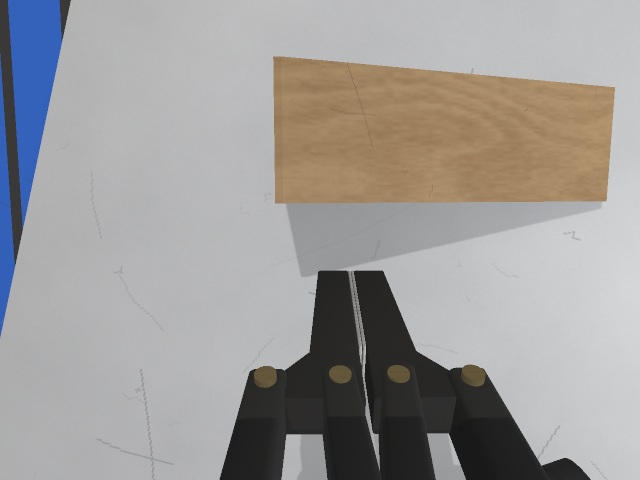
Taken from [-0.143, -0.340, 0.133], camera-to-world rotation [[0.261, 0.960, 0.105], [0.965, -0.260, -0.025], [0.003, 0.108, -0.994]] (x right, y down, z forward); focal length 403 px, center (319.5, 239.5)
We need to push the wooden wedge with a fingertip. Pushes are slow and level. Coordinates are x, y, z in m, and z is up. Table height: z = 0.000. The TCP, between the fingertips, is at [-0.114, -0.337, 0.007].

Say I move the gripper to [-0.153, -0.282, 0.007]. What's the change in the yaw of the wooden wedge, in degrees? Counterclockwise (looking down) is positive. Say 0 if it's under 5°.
24

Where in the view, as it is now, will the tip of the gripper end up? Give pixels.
[492, 115]
